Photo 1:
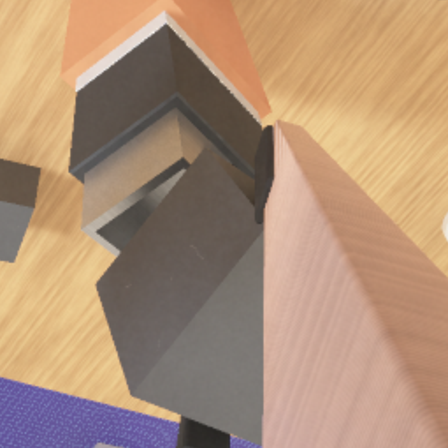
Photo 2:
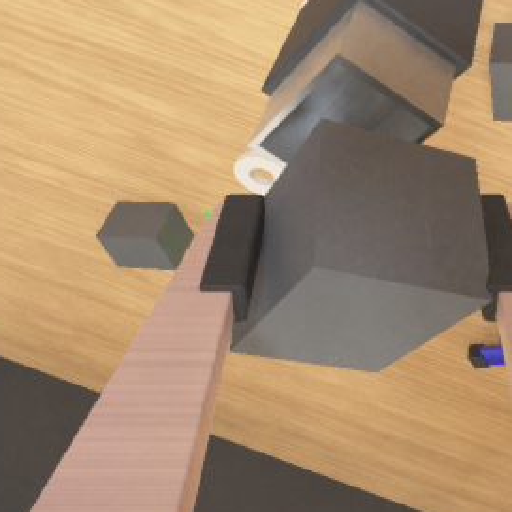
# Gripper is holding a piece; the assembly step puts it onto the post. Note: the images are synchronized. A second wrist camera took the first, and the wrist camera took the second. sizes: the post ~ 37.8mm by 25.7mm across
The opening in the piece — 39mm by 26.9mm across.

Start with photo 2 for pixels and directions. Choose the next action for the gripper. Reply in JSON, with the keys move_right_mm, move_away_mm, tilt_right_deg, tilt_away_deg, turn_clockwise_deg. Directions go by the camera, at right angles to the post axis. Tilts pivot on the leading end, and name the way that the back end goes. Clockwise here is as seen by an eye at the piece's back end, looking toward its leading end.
{"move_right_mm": -6.0, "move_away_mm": -5.0, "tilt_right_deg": -15, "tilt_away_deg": -7, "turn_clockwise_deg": 8}

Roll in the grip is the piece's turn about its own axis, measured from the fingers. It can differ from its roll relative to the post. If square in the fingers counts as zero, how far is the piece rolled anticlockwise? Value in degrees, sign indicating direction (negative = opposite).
-25.1

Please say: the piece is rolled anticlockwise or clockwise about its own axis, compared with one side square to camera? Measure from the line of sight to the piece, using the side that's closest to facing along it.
Clockwise
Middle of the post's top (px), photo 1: (191, 245)
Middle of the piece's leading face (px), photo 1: (232, 262)
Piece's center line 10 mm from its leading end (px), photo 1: (253, 293)
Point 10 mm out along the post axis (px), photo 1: (196, 282)
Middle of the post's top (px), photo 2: (339, 136)
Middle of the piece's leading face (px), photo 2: (352, 191)
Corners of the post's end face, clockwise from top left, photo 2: (337, 52), (444, 125), (341, 205), (247, 146)
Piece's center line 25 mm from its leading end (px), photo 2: (350, 316)
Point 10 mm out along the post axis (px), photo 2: (327, 173)
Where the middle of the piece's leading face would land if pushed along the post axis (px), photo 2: (361, 160)
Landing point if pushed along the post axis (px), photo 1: (226, 232)
